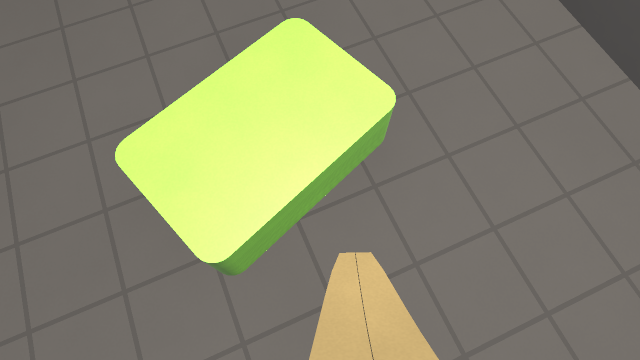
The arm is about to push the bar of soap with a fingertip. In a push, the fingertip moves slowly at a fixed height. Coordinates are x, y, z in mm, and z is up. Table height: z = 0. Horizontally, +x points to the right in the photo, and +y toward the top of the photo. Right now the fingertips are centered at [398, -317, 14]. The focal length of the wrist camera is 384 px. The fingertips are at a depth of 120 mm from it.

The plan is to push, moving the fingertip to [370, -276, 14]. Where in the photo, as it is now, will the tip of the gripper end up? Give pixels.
[272, 148]

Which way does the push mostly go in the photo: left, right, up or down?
up

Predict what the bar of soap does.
It slides along with almost no turn.
